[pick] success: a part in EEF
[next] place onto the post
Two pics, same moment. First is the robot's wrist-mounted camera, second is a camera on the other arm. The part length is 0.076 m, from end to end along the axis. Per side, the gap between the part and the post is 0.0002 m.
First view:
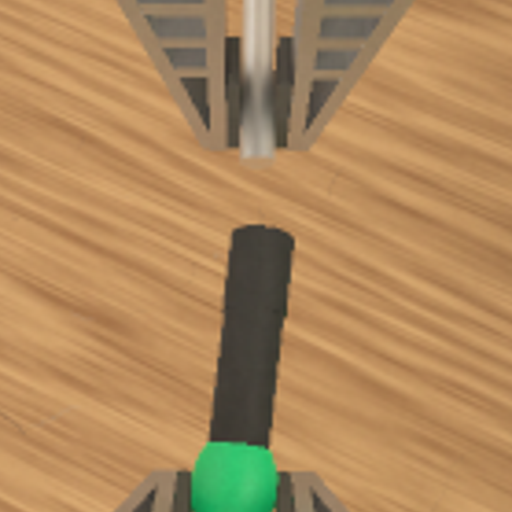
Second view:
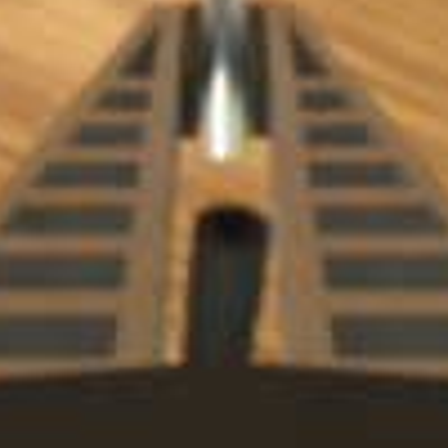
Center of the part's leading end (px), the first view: [263, 235]
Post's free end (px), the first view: [257, 162]
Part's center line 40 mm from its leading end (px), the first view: [232, 502]
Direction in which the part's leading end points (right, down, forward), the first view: [0.12, -0.98, 0.17]
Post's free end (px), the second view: [223, 145]
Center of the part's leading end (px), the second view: [232, 225]
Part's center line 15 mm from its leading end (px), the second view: [220, 326]
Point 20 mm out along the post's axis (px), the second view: [223, 287]
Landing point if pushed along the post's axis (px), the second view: [232, 143]
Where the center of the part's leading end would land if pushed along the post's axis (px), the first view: [263, 163]
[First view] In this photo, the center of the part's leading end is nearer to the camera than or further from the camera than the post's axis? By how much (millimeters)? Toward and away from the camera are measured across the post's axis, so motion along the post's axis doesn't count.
Further, 0.4 mm
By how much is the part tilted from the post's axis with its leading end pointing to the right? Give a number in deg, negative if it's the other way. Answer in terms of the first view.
6
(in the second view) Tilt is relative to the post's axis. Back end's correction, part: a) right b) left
a
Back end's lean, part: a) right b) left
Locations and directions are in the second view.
b
